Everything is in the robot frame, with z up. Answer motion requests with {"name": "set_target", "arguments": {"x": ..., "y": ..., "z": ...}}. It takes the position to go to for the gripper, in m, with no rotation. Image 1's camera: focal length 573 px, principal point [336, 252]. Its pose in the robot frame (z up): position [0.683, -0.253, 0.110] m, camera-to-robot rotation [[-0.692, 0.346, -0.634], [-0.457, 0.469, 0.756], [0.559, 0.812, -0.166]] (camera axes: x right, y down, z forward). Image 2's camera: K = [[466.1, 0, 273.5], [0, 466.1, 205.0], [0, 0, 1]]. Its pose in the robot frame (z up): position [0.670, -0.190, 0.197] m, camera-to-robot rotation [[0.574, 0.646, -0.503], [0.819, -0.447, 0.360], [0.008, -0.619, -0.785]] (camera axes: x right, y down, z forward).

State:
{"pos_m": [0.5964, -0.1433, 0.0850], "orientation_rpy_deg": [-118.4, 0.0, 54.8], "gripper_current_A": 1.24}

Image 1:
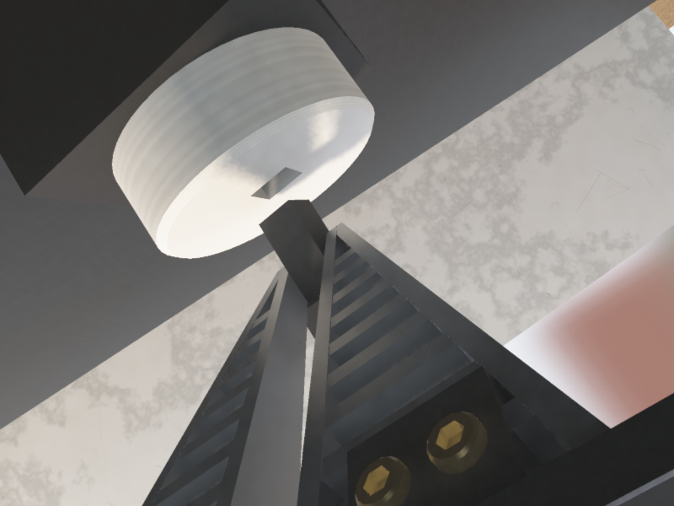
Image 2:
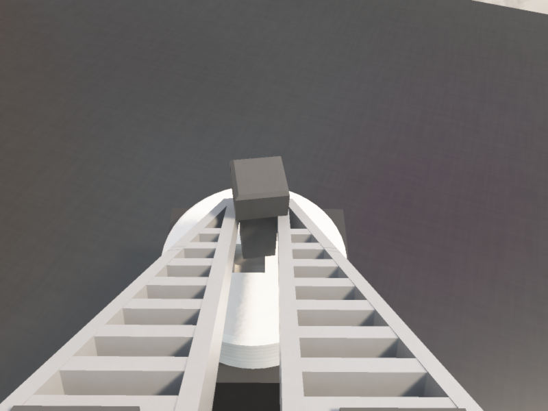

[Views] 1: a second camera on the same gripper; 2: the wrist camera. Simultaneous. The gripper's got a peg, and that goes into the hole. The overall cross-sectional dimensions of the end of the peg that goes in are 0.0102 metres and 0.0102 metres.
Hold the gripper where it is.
{"name": "set_target", "arguments": {"x": 0.5964, "y": -0.1433, "z": 0.0850}}
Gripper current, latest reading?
1.24 A
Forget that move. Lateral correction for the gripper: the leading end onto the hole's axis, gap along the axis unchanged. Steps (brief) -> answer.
Now at [0.5964, -0.1433, 0.0850]
Move by [-0.0004, -0.0033, 0.0000]
x: 0.5964 - 0.0004 = 0.5960
y: -0.1433 - 0.0033 = -0.1466
z: 0.0850 + 0.0000 = 0.0850
So: {"name": "set_target", "arguments": {"x": 0.5960, "y": -0.1466, "z": 0.0850}}
